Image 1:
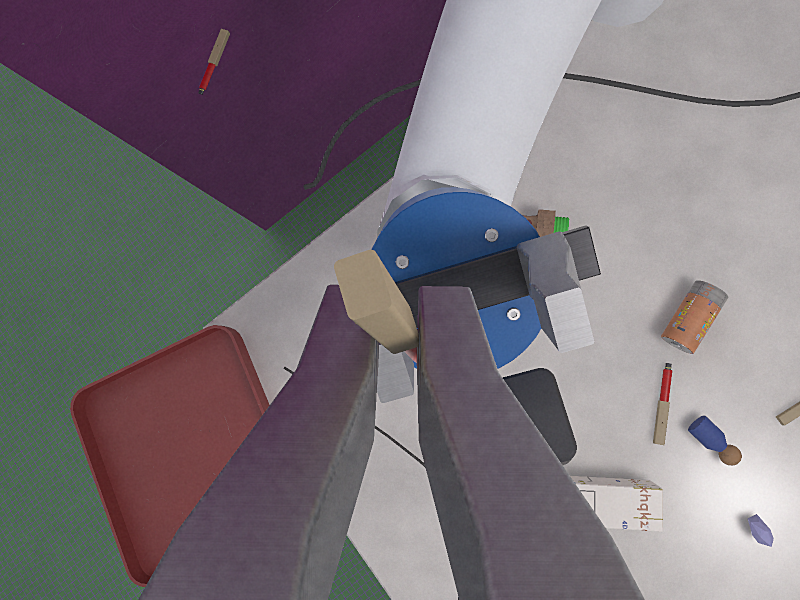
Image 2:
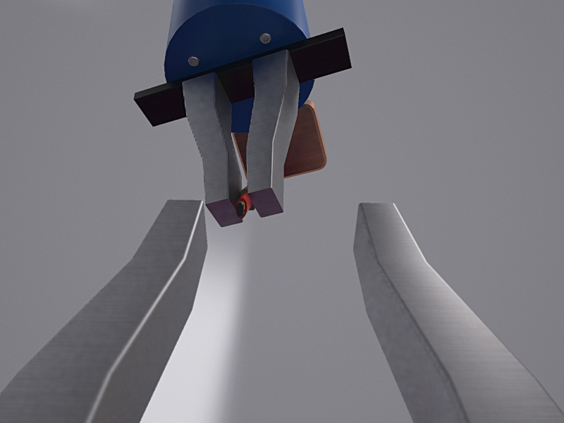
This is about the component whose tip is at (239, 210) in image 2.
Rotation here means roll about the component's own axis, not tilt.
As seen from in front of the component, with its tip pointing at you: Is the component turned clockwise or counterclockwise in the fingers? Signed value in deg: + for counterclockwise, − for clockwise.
-18
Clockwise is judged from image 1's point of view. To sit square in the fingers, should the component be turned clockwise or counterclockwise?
Clockwise
